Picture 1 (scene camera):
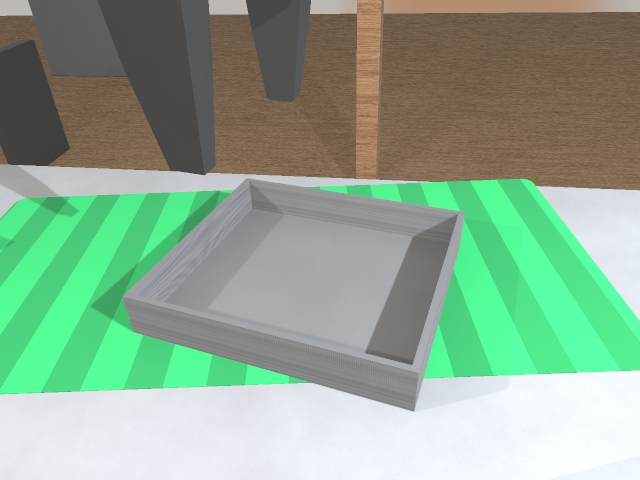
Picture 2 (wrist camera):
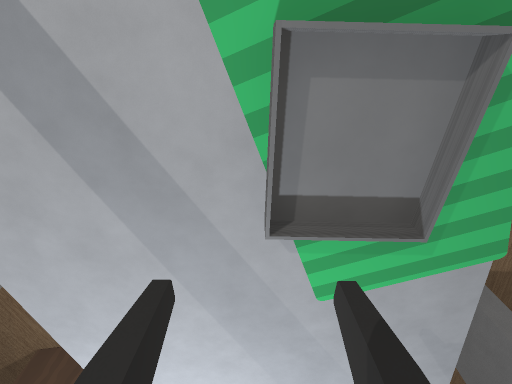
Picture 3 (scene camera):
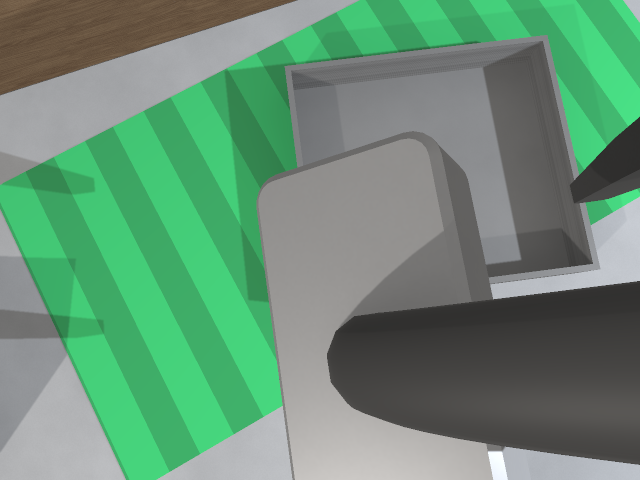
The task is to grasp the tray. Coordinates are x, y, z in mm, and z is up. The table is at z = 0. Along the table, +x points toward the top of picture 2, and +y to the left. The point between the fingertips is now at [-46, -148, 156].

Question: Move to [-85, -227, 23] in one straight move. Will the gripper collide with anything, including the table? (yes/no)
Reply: no

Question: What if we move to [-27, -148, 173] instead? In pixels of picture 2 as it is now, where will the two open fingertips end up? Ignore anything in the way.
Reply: [149, 292] and [357, 293]

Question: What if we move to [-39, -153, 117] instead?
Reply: [201, 221] and [327, 222]

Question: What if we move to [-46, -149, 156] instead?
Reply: [177, 288] and [339, 289]

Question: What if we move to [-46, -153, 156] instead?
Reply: [185, 288] and [347, 290]

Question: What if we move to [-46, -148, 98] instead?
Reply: [200, 213] and [309, 214]

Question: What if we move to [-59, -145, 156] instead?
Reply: [172, 309] and [325, 310]

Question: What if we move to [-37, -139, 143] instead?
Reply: [160, 251] and [312, 252]

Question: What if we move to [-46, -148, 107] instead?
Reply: [197, 220] and [312, 222]
